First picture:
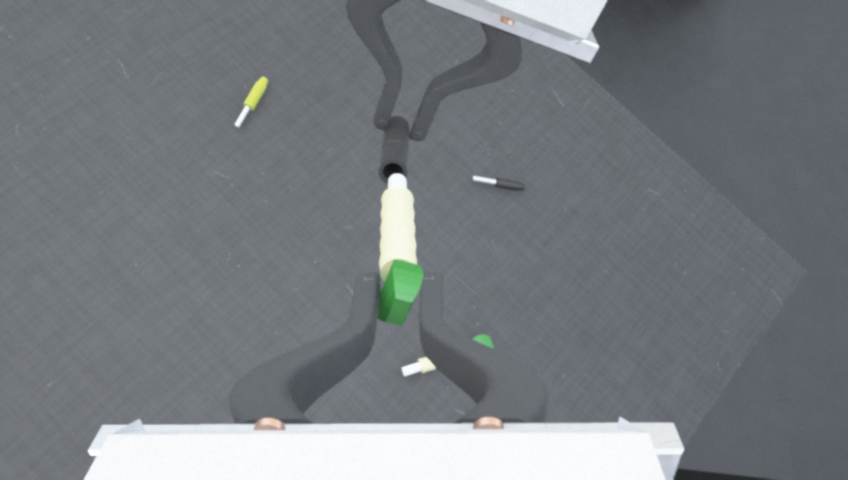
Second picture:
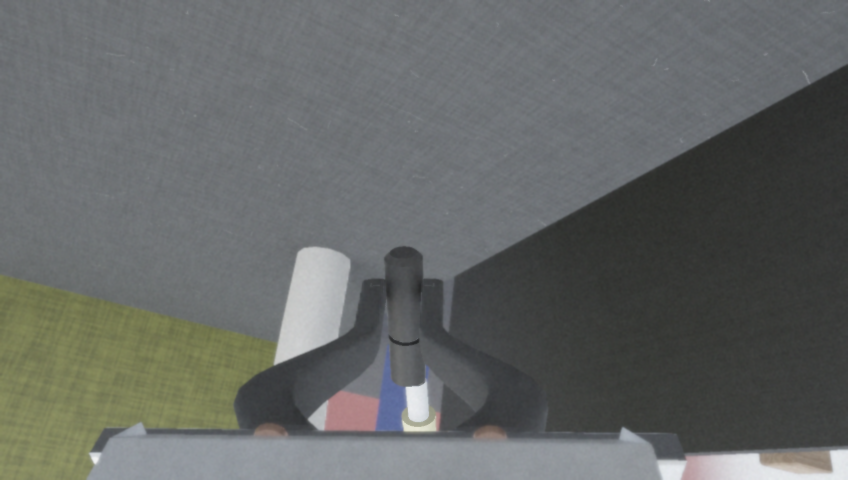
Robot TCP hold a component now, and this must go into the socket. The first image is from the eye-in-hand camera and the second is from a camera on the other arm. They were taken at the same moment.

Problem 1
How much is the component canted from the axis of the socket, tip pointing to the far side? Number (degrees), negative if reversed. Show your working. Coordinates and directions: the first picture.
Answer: If it were straight, the component would be seen about 28° from end-on
It's seen about 28° from end-on
Its tail end leans 28 - 28 = 0°
Answer: 0
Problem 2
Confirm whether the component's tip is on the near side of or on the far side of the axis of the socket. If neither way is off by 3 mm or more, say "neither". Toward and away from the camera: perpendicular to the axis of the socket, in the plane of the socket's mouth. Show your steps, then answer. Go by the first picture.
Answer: The first picture: tip at (397, 181), socket at (393, 172)
The second picture: tip at (416, 380), socket at (408, 375)
Let g be the gap along the axis, d the offset away from the first picture's camera, and s the offset to the right in the first picture
s ≈ 1.6 mm
In the first picture it looks 2.8 mm out along the axis: 0.46 g + 0.89 d - 0.01 s = 2.8
In the second picture it looks 1.3 mm out along the axis: 0.78 g - 0.59 d + 0.2 s = 1.3
Solving: g = 2.6 mm, d = 1.8 mm
Answer: neither
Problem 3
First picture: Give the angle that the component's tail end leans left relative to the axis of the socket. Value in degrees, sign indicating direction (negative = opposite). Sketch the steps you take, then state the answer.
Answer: Tip at (397, 181)
50 mm back along its center line: (398, 276)
If it were straight, that would be at (390, 276)
The difference has a component of 7.9 px right
At about 4.01 px/mm, that's 7.9 / 4.01 = 2.0 mm
Its tail end leans asin(2.0 / 50) = 2° that way, so its tip points left
Answer: -2
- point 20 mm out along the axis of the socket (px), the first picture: (390, 203)
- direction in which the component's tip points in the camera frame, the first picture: [-0.04, -0.57, 0.82]
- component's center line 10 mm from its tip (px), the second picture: (418, 409)
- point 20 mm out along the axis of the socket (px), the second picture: (410, 431)
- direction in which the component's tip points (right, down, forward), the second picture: [-0.06, -0.90, -0.43]
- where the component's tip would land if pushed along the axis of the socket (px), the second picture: (415, 372)
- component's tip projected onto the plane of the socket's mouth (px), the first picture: (397, 177)
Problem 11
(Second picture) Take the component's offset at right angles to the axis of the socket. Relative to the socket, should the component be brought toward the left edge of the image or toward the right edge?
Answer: It should be brought toward the left edge.
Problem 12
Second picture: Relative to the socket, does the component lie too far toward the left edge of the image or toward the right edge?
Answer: It lies too far toward the right edge.
